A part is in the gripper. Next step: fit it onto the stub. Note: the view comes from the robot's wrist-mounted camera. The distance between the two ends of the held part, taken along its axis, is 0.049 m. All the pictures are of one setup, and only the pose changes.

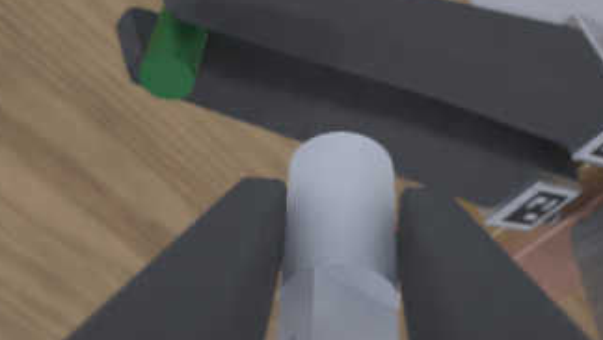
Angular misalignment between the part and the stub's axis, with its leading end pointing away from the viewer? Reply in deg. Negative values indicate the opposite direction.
-2
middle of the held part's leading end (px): (341, 169)
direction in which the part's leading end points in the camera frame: [0.03, -0.67, 0.74]

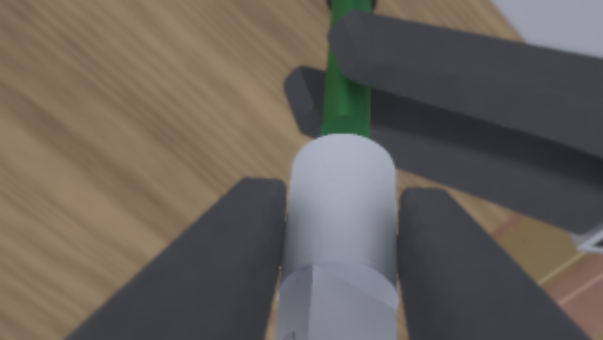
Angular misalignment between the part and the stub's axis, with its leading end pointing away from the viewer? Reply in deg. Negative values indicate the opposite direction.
0
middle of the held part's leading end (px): (343, 172)
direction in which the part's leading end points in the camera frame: [0.05, -0.65, 0.76]

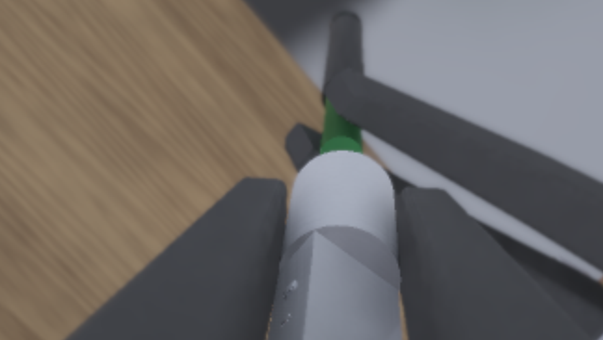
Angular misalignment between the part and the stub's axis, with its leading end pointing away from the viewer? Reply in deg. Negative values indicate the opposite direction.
-3
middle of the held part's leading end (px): (342, 197)
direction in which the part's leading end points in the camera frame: [0.05, -0.37, 0.93]

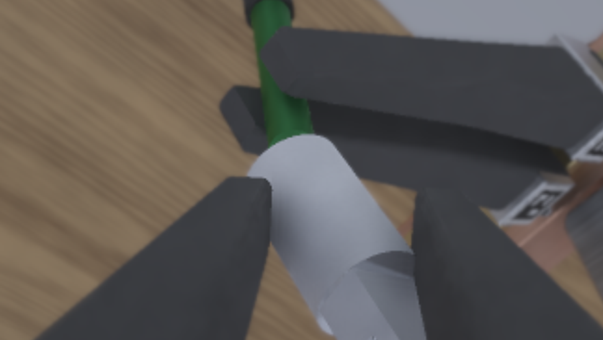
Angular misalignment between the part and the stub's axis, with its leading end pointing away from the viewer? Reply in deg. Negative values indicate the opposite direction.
-3
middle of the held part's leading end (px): (291, 175)
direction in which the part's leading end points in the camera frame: [-0.43, -0.60, 0.67]

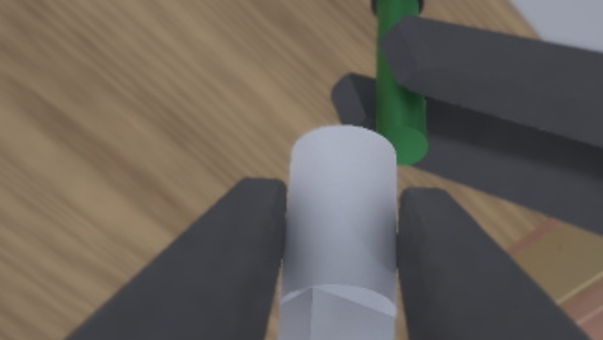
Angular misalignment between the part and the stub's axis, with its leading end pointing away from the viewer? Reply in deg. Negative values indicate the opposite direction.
-14
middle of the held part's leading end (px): (343, 155)
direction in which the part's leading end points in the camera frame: [0.05, -0.82, 0.58]

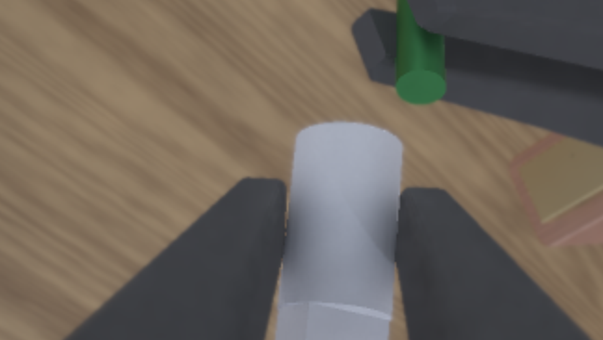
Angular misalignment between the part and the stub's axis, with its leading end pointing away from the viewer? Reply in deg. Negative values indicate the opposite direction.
-20
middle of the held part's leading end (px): (349, 142)
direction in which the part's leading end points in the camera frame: [0.09, -0.93, 0.35]

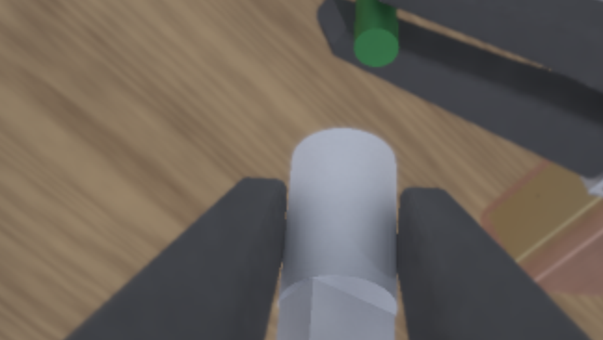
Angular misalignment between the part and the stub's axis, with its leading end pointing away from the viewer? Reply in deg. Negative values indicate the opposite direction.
-10
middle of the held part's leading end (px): (343, 161)
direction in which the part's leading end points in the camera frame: [0.05, -0.75, 0.66]

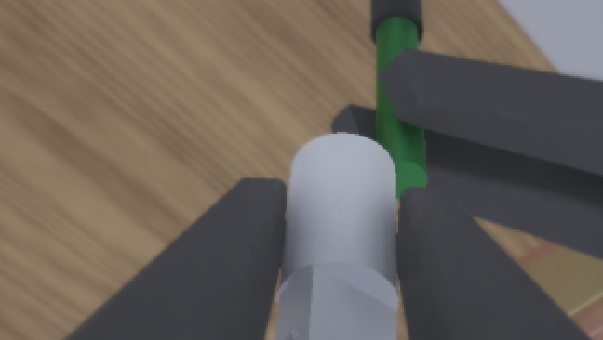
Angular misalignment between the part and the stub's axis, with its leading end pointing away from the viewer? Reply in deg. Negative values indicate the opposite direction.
0
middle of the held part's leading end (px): (343, 171)
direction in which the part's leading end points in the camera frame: [0.05, -0.65, 0.75]
